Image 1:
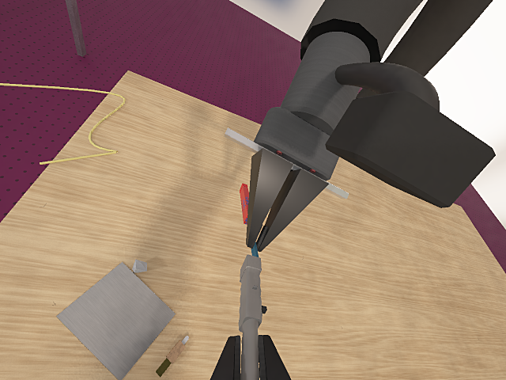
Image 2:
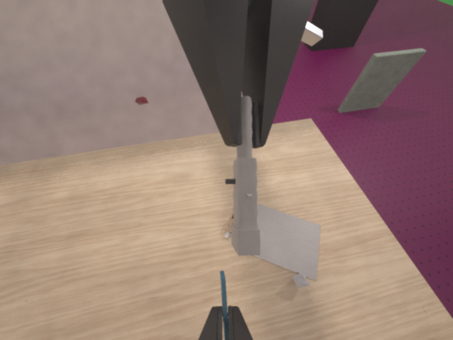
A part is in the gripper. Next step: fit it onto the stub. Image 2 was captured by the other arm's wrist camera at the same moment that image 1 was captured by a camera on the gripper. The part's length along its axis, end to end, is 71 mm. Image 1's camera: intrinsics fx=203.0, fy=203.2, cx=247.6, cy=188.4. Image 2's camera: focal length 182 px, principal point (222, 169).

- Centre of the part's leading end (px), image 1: (250, 263)
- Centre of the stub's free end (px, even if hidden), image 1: (256, 262)
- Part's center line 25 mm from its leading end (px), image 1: (250, 296)
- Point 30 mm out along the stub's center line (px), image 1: (262, 295)
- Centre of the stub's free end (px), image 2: (222, 274)
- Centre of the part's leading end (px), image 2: (245, 249)
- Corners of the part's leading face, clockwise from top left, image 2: (231, 244), (250, 244), (261, 255), (238, 256)
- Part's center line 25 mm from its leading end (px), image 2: (244, 194)
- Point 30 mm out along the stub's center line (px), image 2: (218, 214)
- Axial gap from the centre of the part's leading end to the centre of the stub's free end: 15.3 mm
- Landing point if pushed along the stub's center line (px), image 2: (247, 283)
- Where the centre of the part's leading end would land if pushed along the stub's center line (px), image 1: (248, 249)
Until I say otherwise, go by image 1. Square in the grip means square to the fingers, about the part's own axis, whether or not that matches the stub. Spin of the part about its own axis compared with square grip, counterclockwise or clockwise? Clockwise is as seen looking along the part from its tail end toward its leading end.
Clockwise
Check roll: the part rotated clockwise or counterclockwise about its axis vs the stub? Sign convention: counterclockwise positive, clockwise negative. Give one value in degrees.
2
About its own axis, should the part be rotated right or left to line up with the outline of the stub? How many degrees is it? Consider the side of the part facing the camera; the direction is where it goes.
2 degrees right
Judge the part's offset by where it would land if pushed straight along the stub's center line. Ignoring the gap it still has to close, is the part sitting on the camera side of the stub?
Yes
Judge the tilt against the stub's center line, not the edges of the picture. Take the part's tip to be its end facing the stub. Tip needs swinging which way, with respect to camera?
Away from the camera.
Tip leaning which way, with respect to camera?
Toward the camera.
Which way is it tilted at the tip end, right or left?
right
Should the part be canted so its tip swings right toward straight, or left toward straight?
Left
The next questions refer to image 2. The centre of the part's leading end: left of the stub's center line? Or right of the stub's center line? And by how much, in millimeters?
11.5 mm right
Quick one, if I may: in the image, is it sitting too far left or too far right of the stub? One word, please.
right
